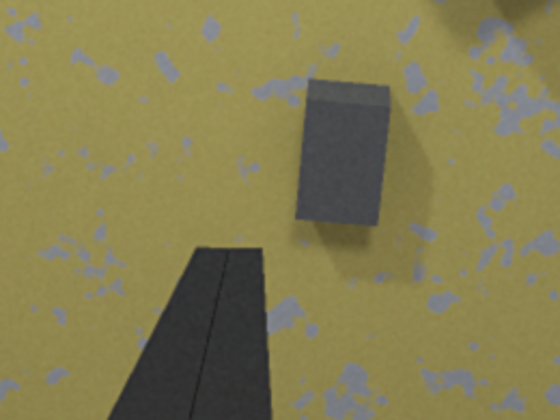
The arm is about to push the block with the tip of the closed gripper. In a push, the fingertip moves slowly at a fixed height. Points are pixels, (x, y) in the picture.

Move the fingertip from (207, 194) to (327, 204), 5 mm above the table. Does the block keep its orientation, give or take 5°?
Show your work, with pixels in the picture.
In the picture, it goes mostly right.
The center of mass is at (342, 151).
The push's line passes below the center of mass.
Pushing right, below the center of mass, turns it counterclockwise.
Answer: No
